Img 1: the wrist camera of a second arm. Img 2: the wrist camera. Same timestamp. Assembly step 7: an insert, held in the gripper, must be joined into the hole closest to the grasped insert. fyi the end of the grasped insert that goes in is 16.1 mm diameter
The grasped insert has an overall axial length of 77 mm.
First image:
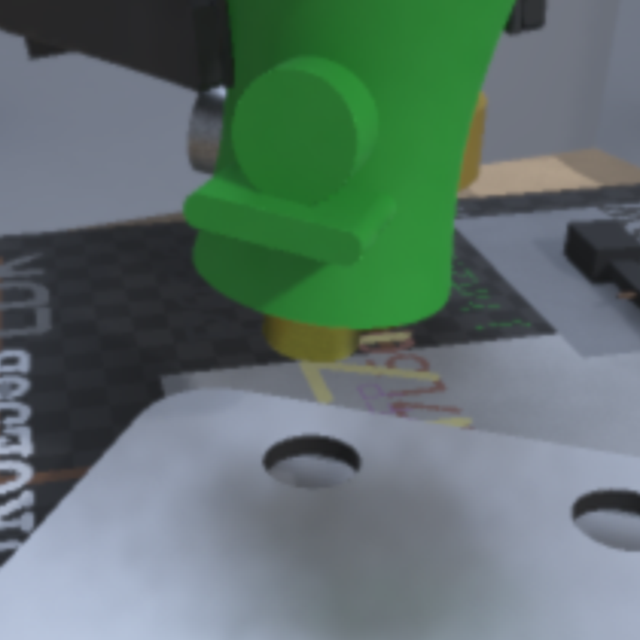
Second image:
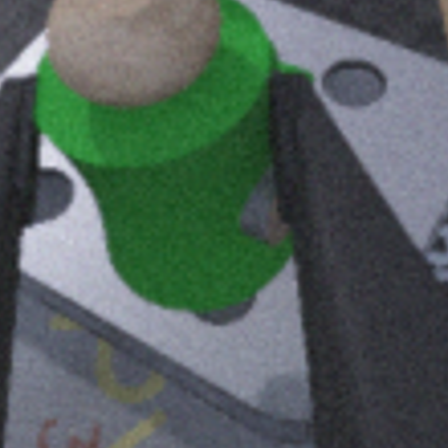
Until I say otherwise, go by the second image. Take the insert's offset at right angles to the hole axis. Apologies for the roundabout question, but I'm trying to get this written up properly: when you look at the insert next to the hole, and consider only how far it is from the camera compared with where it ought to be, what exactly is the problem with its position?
It's too close to the camera
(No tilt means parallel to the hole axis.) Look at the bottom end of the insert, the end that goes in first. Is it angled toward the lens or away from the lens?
toward
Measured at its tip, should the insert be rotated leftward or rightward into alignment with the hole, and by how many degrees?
Leftward, 7°
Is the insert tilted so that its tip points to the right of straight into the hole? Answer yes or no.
yes
